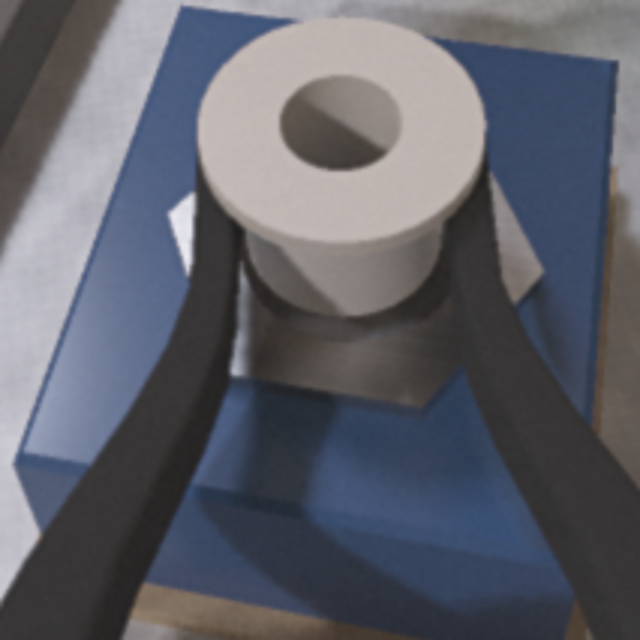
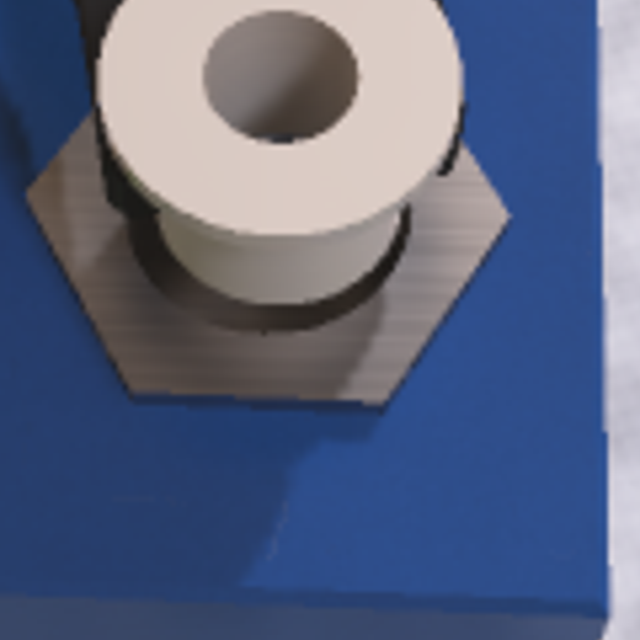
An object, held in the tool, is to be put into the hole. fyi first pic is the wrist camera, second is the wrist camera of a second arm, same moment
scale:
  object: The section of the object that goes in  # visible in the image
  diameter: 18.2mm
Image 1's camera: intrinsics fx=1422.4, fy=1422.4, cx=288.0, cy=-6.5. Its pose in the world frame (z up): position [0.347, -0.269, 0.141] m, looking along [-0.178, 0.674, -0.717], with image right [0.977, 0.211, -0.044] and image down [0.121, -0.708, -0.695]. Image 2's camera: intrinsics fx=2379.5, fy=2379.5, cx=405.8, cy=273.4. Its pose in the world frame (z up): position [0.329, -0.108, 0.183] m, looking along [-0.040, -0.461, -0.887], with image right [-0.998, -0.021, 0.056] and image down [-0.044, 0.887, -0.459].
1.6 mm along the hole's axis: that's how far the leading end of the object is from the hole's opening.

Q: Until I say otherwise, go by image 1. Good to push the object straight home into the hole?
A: Yes. It's lined up and straight, so push it straight in.
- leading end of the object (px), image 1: [343, 231]
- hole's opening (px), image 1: [351, 242]
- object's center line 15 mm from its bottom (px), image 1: [340, 132]
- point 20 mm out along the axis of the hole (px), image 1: [349, 107]
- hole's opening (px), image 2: [268, 205]
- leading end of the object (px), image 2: [278, 194]
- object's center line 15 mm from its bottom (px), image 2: [280, 86]
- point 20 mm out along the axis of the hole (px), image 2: [269, 60]
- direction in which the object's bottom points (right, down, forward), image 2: [-0.06, 0.46, 0.89]
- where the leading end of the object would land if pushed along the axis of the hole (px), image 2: [278, 205]
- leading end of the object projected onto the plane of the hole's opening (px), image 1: [344, 241]
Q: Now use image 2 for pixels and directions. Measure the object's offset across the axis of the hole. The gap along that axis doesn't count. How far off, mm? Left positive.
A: -0.8 mm
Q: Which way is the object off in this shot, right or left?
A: It's off to the right.
